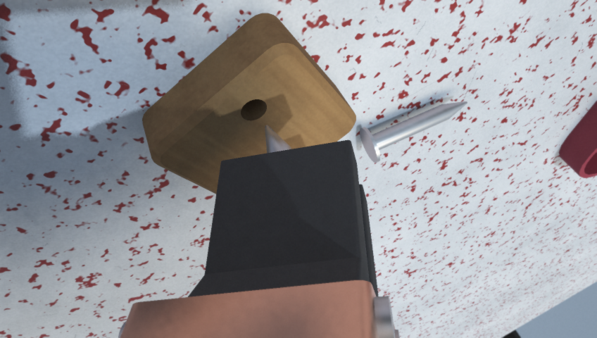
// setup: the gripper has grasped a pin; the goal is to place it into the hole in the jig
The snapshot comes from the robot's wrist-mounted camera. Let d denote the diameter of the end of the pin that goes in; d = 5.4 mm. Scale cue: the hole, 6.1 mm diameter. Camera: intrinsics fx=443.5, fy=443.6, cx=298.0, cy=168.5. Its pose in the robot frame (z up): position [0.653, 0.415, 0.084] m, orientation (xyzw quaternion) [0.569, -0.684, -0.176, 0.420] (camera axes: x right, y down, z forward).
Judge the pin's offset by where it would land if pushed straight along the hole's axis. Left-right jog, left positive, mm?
0.9 mm

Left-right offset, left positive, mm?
-0.9 mm

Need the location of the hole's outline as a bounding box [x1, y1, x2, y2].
[240, 99, 266, 120]

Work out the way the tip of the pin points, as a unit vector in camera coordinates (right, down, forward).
[-0.37, -0.75, 0.55]

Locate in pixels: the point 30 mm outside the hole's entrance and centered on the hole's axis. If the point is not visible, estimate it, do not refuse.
[306, 216]

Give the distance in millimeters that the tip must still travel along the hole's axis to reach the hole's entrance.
6.2 mm

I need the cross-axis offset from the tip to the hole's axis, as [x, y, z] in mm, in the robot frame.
[-0.5, 0.8, 0.0]

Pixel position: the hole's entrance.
[253, 110]

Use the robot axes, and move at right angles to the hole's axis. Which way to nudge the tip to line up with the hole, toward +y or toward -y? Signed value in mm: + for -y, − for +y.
-0.8

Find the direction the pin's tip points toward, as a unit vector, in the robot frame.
[0.04, -0.01, -1.00]

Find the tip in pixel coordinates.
[266, 126]

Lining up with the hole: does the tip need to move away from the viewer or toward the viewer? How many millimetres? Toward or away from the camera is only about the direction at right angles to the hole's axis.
Away, 0.3 mm

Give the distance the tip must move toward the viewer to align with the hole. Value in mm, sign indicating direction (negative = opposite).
-0.3

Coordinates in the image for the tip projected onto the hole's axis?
[263, 128]

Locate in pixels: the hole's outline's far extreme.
[258, 118]

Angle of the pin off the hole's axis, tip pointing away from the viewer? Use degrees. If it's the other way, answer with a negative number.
-2

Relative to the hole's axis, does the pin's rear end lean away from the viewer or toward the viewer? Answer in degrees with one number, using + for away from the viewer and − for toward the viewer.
2
